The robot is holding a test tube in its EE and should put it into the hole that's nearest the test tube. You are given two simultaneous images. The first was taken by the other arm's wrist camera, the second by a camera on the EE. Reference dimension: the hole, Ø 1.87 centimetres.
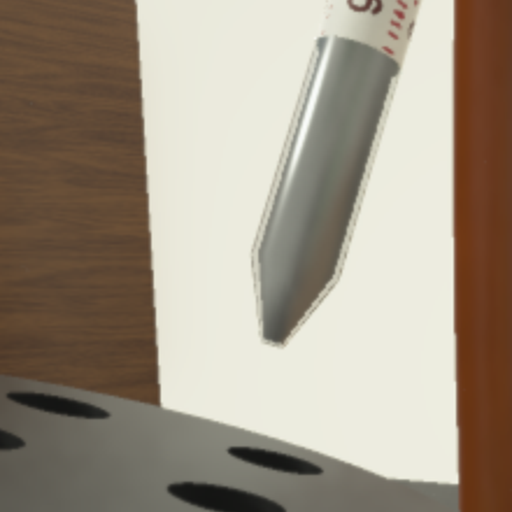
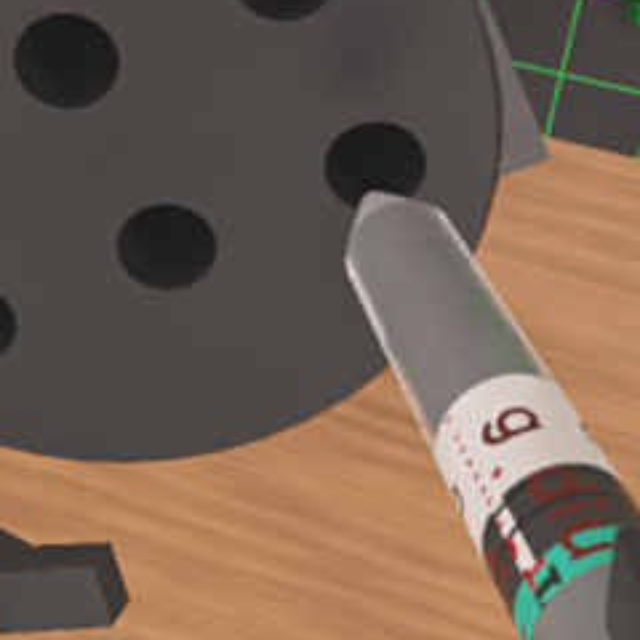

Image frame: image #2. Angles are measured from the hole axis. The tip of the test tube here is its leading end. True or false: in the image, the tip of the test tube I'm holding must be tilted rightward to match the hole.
True
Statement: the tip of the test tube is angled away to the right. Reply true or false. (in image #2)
false
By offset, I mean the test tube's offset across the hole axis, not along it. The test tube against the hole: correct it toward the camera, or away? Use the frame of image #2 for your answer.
away
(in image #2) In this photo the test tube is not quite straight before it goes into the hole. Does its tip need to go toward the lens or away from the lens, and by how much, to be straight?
Toward the lens, 2°
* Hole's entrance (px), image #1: (275, 460)
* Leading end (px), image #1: (271, 345)
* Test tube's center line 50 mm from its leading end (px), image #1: (344, 103)
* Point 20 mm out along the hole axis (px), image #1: (301, 361)
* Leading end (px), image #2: (374, 203)
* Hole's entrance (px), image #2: (375, 167)
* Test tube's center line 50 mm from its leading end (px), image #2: (477, 388)
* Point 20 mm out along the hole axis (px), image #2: (388, 228)
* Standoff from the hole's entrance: 21.5 mm
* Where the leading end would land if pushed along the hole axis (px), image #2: (361, 139)
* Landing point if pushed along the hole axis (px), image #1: (243, 452)
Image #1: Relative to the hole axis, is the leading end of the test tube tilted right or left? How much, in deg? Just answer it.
Left, 2°
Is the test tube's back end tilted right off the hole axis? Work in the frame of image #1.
Yes
